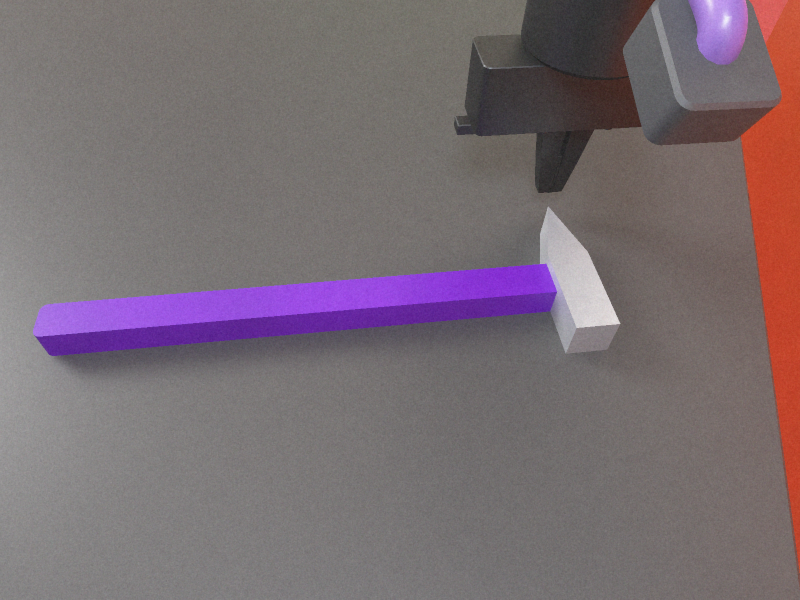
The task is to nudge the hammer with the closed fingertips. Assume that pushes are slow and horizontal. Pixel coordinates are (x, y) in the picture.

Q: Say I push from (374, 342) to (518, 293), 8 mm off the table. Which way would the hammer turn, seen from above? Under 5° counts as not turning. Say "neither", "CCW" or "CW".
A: CW
